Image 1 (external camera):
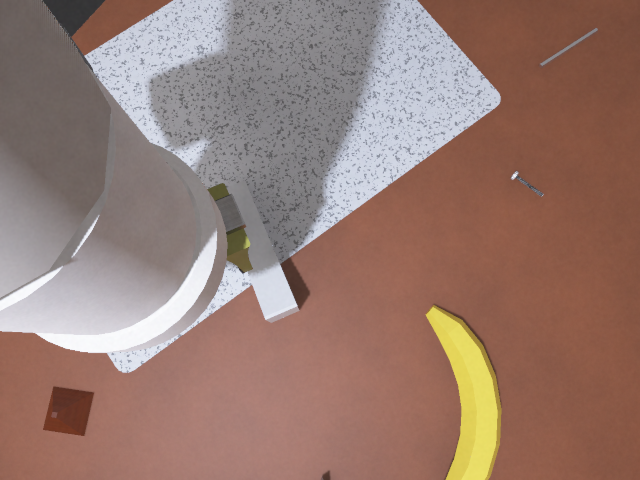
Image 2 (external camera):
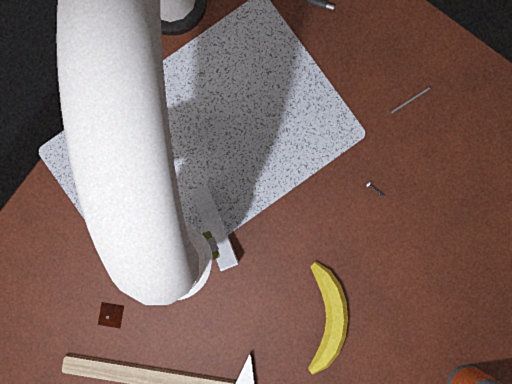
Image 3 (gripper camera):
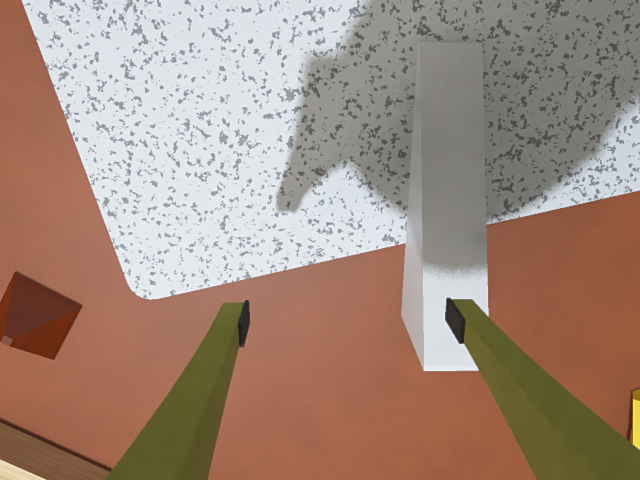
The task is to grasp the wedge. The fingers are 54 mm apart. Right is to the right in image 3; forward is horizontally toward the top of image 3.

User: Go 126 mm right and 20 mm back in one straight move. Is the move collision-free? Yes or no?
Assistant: Yes
